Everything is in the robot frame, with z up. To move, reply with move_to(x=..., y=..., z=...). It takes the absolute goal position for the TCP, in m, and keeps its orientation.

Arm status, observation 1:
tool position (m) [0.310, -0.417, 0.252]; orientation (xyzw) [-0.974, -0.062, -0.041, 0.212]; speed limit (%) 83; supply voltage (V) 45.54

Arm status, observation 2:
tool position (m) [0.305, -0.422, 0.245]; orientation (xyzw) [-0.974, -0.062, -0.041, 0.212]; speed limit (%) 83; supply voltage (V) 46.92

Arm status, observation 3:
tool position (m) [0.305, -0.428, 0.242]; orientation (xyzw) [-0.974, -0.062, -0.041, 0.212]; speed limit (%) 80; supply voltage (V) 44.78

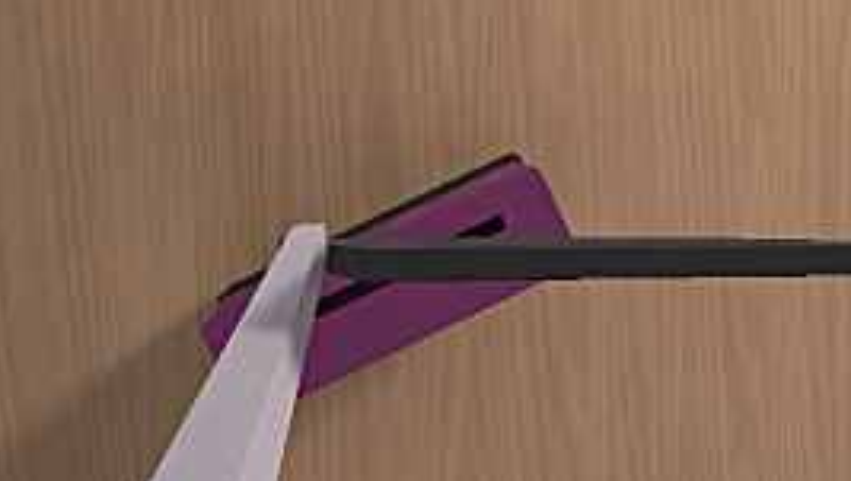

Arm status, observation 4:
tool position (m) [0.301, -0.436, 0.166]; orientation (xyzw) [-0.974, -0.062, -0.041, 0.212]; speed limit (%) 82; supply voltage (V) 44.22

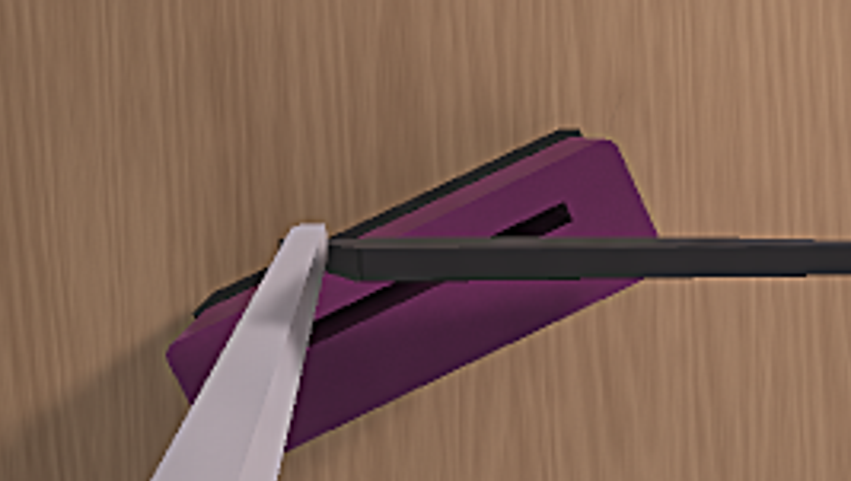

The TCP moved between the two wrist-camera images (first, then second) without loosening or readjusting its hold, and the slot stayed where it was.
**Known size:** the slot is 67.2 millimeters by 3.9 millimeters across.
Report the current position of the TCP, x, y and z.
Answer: [0.301, -0.436, 0.166]

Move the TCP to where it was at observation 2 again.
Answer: move_to(x=0.305, y=-0.422, z=0.245)
